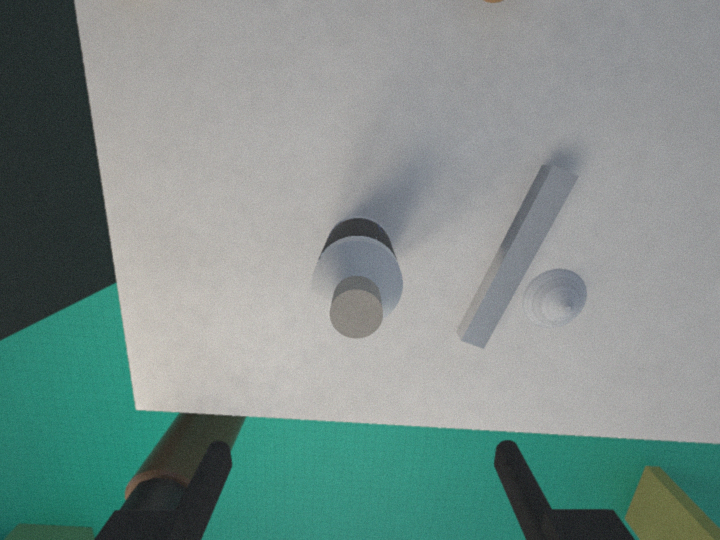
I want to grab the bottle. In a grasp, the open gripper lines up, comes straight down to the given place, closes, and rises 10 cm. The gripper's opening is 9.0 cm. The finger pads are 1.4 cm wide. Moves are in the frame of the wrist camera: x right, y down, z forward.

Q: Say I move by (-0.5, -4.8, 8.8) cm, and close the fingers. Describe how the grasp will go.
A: It's held firmly, and lifts cleanly.
